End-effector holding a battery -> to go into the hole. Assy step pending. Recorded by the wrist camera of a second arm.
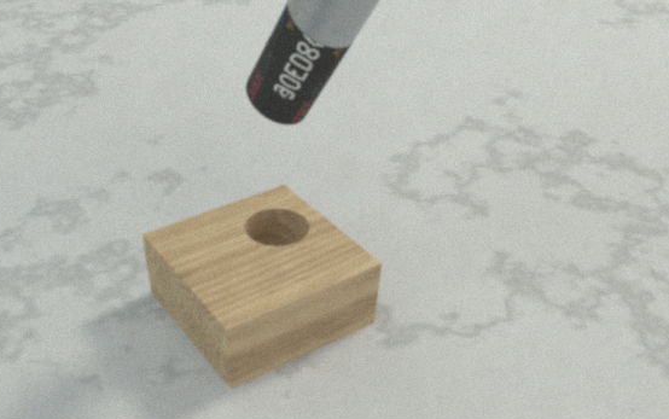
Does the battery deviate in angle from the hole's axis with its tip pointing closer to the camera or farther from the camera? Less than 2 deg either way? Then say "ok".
Farther
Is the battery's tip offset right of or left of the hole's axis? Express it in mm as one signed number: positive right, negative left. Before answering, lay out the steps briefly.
Tip at (276, 98), hole at (277, 226)
Gap along the axis ≈ 47.4 mm
Pushed straight in, it lands at (276, 226)
Its miss has a component of 0.2 px left
Scale that way ≈ 2.8 px/mm
Offset = 0.2 / 2.8 = 0.1 mm
Answer: -0.1
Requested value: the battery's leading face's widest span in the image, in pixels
69
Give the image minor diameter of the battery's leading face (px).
45
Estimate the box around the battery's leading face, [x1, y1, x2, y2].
[245, 71, 306, 125]
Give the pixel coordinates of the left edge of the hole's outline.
(244, 226)
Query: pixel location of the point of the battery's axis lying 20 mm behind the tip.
(304, 49)
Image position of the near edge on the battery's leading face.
(272, 122)
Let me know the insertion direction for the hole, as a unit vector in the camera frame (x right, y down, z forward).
[0.01, 0.71, 0.71]
